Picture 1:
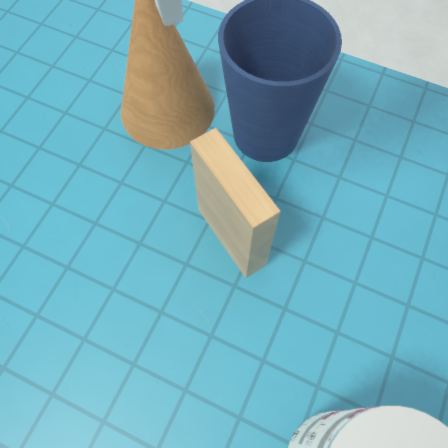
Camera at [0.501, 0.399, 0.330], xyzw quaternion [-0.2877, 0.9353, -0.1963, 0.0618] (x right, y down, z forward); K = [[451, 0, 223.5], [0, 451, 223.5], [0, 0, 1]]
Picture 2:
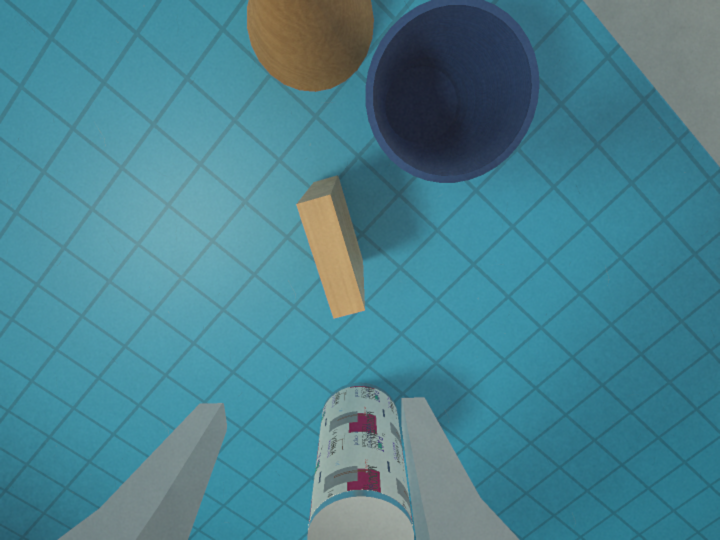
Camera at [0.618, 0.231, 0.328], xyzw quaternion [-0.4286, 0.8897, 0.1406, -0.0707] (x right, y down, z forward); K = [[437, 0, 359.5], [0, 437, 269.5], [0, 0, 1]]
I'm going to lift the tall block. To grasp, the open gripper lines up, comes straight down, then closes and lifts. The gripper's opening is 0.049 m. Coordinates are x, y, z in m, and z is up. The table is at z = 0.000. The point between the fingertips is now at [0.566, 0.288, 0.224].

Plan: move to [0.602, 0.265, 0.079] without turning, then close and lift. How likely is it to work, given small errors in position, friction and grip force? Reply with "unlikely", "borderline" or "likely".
borderline
